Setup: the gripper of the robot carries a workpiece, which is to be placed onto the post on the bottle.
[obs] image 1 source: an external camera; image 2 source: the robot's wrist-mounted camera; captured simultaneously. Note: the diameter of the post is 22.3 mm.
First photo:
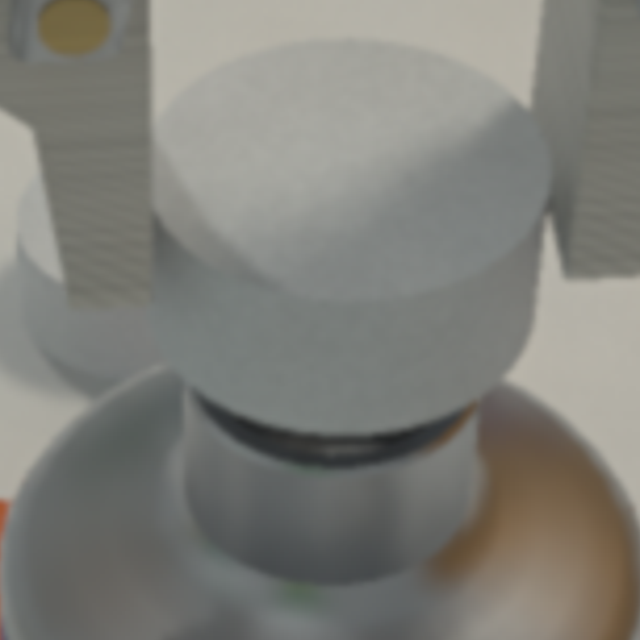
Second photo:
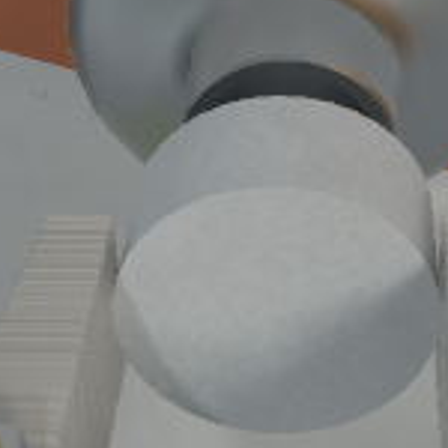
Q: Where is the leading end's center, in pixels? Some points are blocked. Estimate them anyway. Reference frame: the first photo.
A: (339, 301)
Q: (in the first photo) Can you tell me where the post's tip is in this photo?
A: (332, 368)
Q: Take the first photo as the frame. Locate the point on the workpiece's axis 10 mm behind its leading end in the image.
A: (344, 194)
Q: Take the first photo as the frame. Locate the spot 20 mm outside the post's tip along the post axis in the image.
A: (343, 159)
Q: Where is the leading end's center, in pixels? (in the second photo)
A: (284, 216)
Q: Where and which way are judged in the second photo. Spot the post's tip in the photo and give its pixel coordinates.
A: (287, 150)
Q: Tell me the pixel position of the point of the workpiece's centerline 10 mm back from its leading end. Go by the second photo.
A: (278, 293)
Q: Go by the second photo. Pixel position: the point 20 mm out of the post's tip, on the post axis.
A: (277, 296)
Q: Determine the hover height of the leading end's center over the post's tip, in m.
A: 0.0081 m
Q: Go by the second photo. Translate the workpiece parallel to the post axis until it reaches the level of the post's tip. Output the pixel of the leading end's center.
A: (287, 162)
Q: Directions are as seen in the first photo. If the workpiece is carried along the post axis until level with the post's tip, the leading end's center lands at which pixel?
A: (335, 382)
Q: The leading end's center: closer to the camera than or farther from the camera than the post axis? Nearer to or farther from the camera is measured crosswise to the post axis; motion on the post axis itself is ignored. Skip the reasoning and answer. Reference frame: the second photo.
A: farther
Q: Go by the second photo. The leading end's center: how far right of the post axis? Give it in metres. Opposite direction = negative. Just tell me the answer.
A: 0.0001
